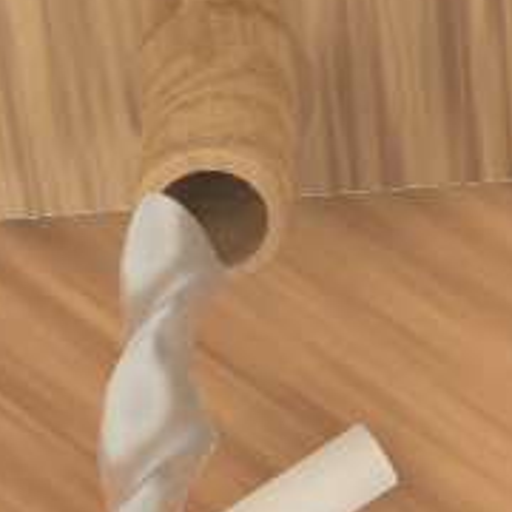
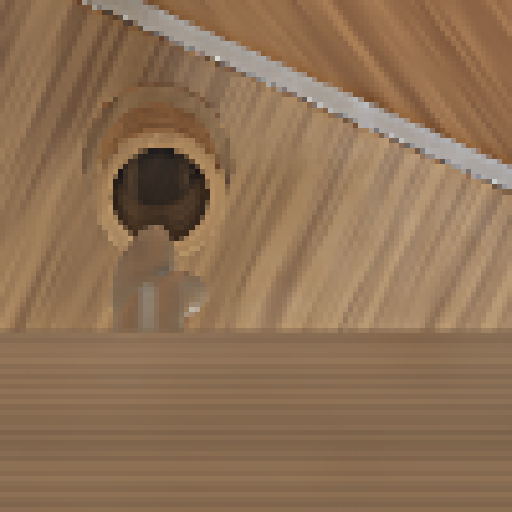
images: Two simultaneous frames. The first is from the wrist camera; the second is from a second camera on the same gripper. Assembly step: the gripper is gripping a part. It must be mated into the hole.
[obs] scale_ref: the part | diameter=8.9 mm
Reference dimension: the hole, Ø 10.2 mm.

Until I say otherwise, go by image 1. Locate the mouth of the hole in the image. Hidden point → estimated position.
[210, 220]
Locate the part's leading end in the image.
[177, 232]
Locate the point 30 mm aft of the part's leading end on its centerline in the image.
[158, 444]
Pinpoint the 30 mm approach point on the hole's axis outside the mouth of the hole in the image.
[196, 420]
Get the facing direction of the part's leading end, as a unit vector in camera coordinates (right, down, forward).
[0.06, -0.48, 0.87]
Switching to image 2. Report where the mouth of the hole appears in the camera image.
[160, 196]
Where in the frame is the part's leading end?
[157, 268]
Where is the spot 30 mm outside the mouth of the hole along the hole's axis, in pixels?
[164, 260]
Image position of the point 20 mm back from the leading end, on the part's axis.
[160, 321]
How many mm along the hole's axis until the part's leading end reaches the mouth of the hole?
10.0 mm
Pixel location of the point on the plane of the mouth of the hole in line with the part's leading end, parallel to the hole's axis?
[156, 246]
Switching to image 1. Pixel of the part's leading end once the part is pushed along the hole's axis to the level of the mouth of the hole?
[183, 172]
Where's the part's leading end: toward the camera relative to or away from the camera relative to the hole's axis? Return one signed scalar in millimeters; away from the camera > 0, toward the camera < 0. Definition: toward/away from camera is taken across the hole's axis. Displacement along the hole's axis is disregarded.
-4.7
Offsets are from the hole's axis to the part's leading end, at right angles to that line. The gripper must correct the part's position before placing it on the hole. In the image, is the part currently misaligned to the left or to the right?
To the left
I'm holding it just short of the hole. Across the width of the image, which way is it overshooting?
To the left.
